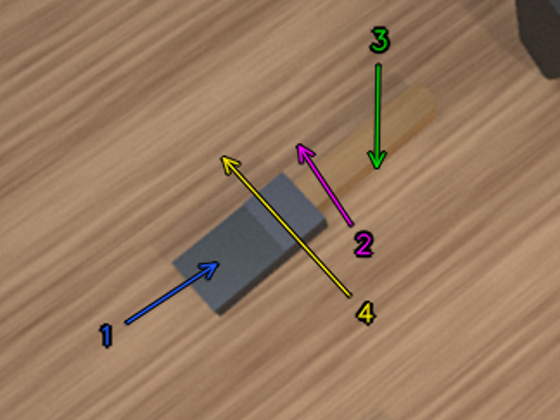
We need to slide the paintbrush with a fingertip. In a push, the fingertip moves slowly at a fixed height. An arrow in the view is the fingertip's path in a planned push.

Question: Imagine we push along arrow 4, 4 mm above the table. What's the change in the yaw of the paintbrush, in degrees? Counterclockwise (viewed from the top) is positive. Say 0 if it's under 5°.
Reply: -46
